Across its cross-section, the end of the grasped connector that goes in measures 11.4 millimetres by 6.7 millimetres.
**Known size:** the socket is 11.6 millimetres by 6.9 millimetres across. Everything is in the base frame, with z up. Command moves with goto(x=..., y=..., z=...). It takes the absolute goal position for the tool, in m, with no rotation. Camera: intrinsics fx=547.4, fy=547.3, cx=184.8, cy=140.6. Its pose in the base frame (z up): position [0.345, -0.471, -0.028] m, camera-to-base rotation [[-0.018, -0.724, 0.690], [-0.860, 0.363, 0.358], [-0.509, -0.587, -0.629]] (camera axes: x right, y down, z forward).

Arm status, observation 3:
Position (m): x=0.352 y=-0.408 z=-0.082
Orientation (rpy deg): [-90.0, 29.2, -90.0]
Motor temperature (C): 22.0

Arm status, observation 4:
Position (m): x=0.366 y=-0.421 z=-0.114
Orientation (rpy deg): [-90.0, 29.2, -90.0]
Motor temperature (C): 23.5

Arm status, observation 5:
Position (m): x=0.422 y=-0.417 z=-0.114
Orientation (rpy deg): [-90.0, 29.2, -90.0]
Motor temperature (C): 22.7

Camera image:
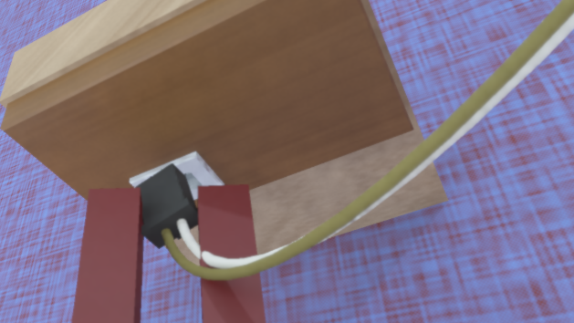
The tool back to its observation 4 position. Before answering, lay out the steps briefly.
Now at x=0.422 y=-0.417 z=-0.114
Move by x=-0.056 y=-0.004 z=0.000
x: 0.422 - 0.056 = 0.366
y: -0.417 - 0.004 = -0.421
z: -0.114 + 0.000 = -0.114
Final answer: goto(x=0.366, y=-0.421, z=-0.114)
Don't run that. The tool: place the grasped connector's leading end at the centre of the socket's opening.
goto(x=0.428, y=-0.416, z=-0.124)
